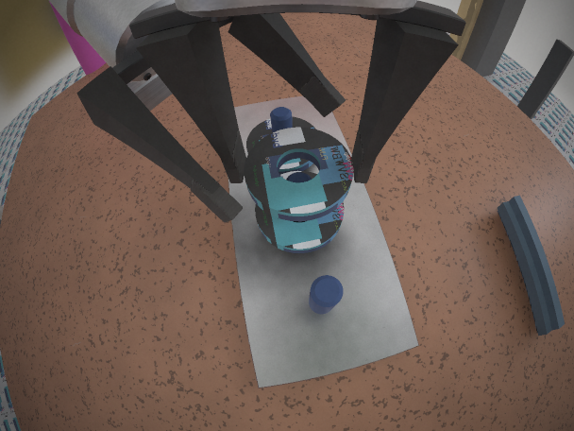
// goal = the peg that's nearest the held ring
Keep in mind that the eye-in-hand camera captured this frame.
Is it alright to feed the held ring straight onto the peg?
Not yet. Shift the held ring 3.2 mm towards the camera. Then push it straight on.
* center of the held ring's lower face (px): (298, 174)
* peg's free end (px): (299, 180)
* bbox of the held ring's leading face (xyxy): [246, 137, 350, 221]
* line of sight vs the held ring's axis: 36.6°
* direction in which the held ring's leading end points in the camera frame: [0.00, 0.46, 0.89]
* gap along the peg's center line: 1.5 mm
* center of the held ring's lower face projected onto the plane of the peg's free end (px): (298, 175)
